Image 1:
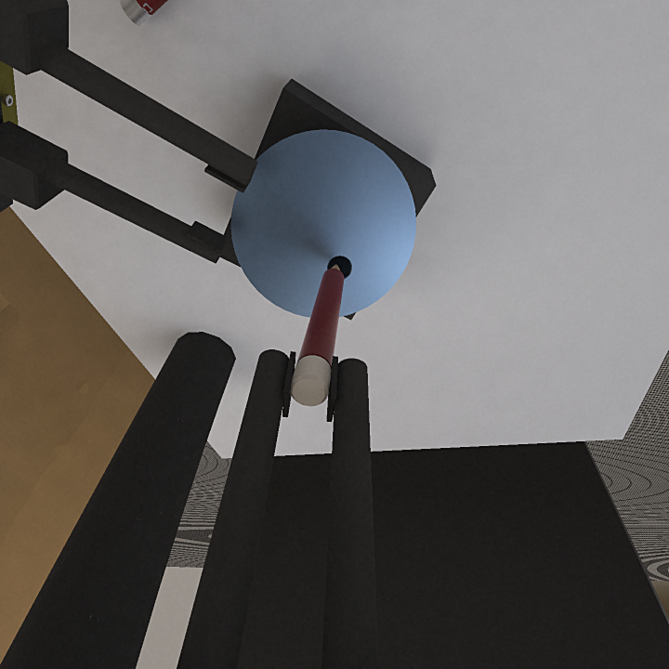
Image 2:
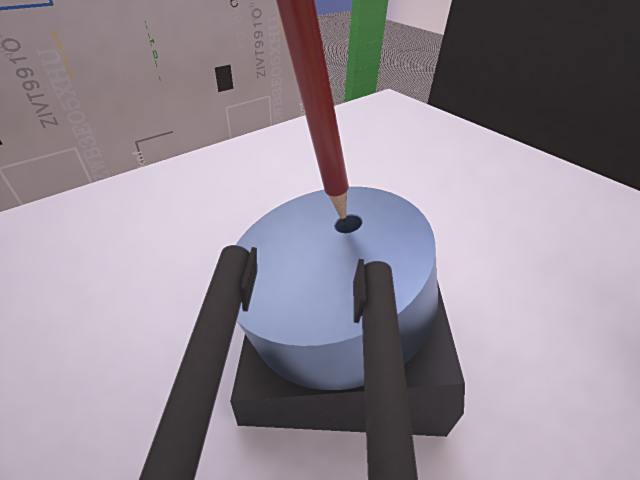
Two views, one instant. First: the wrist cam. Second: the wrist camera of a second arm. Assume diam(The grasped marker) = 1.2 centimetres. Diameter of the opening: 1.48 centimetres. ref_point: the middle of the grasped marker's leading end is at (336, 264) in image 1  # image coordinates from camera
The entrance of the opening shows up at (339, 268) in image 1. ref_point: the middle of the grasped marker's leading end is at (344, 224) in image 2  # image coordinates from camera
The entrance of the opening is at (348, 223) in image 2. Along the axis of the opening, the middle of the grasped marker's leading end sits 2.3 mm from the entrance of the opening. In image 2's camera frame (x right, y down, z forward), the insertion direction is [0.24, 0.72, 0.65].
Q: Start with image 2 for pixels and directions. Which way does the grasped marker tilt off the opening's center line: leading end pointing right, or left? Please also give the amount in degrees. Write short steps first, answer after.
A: Leading end at (344, 224)
50 mm back along its center line: (327, 146)
If it were straight, that would be at (322, 140)
The difference has a component of 3.5 px right
At about 2.3 px/mm, that's 3.5 / 2.3 = 1.5 mm
Its rear end leans asin(1.5 / 50) = 2° that way, so its leading end points left
=> 2 deg left

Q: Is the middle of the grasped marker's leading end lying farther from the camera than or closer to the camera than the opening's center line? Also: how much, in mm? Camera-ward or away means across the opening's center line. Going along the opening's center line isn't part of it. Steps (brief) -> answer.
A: Image 2: leading end at (344, 224), opening at (348, 223)
Image 1: leading end at (336, 264), opening at (339, 268)
Let g be the gap along the axis, d the offset away from image 2's camera, and s the offset to the right in image 2
s ≈ -2.0 mm
In image 2 it looks -0.2 mm out along the axis: 0.77 g + 0.63 d = -0.2
In image 1 it looks -1.4 mm across the axis (right is positive): 0.83 d - 0.56 s = -1.4
Solving: g = 2.2 mm, d = -3.0 mm
=> 3.0 mm closer

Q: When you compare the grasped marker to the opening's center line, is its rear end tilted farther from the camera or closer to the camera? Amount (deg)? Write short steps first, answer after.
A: Leading end at (344, 224)
50 mm back along its center line: (327, 146)
If it were straight, that would be at (322, 140)
The difference has a component of 6.8 px closer to the camera
At about 1.06 px/mm, that's 6.8 / 1.06 = 6.4 mm
Its rear end leans asin(6.4 / 50) = 7° that way, so its leading end points farther from the camera
=> 7 deg closer
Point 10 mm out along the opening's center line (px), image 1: (340, 273)
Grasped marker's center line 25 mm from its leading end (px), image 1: (333, 278)
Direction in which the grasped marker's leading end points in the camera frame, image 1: [0.09, -0.47, 0.88]
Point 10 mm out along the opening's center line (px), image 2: (344, 209)
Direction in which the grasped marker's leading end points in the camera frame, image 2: [0.20, 0.64, 0.74]
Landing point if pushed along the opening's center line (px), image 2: (345, 227)
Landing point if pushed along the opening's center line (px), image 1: (336, 263)

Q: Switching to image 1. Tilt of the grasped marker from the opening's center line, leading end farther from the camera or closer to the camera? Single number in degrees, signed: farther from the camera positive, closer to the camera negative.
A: 3

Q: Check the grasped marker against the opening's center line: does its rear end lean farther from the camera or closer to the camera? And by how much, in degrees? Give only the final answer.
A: 3 deg closer
